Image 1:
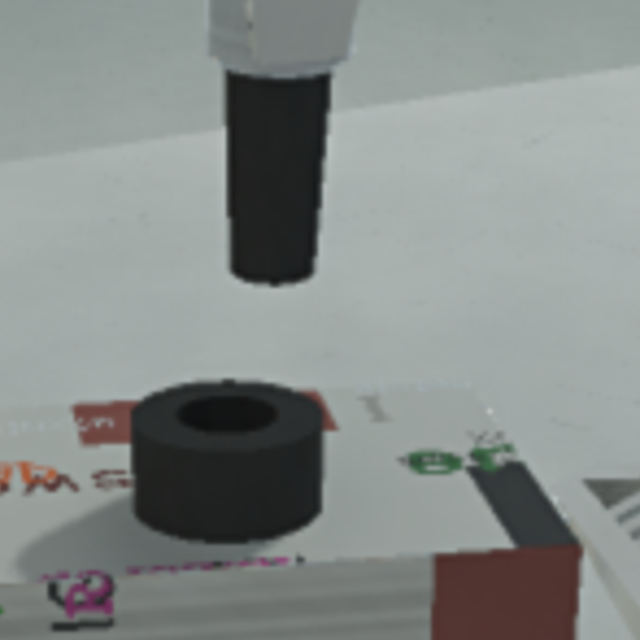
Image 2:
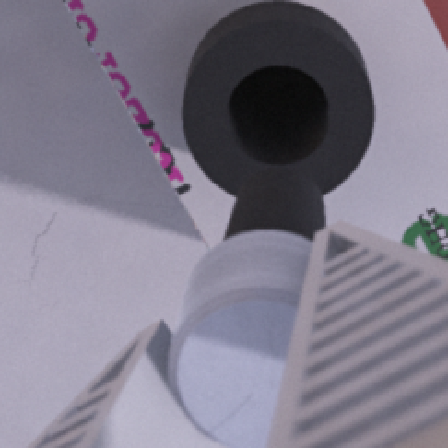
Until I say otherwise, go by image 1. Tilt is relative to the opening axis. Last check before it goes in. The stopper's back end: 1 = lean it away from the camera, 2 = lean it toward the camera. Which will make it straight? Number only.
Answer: 1

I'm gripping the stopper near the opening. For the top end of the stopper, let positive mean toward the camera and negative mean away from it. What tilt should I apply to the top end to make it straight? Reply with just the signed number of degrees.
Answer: -3

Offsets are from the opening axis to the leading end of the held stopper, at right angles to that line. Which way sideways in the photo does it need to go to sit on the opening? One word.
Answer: left

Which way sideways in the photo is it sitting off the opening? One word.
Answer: right

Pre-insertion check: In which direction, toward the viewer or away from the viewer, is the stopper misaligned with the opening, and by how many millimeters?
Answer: Toward the viewer, 2 mm
